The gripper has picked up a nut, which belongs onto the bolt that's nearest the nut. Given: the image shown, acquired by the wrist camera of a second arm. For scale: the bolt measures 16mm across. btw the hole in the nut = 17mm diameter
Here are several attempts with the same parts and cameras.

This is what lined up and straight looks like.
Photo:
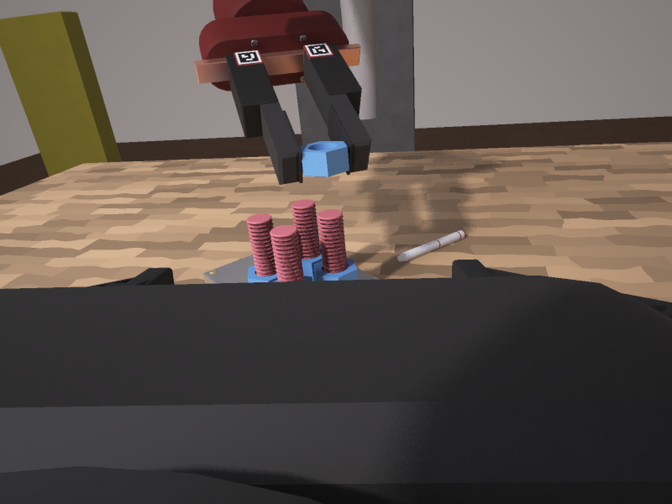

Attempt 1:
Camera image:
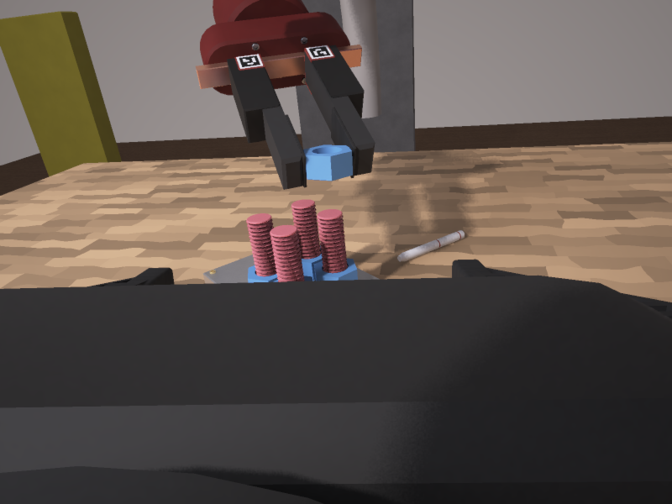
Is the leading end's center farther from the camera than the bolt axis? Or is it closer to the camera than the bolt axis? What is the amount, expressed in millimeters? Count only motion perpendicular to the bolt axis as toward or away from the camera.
Closer, 2.2 mm

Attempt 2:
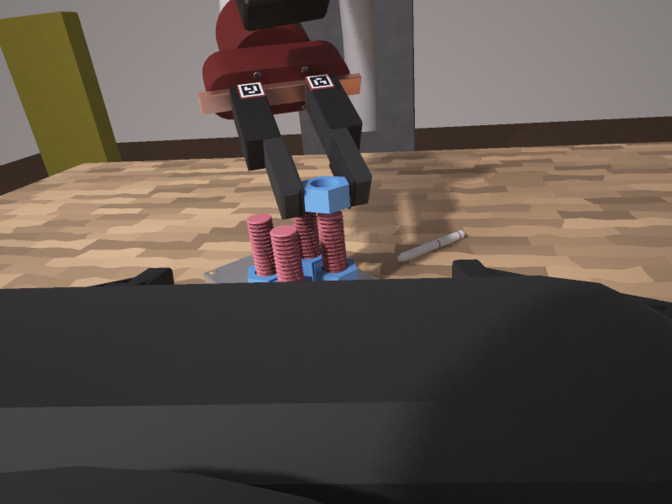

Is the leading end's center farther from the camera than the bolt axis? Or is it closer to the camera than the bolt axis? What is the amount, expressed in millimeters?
Closer, 3.6 mm
